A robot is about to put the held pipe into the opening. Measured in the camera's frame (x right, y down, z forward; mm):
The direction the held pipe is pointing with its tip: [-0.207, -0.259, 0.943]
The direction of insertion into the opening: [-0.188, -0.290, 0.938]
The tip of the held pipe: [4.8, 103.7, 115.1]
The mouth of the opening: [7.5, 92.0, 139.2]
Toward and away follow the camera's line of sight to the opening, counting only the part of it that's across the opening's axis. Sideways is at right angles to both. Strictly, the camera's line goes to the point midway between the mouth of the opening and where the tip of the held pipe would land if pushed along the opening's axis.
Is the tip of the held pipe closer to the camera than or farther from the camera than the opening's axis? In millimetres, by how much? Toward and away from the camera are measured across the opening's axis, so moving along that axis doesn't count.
3 mm farther

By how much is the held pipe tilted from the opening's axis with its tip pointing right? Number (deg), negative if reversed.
-1

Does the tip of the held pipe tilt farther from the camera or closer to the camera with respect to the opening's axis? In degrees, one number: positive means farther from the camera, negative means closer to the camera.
+2

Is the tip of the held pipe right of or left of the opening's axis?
left
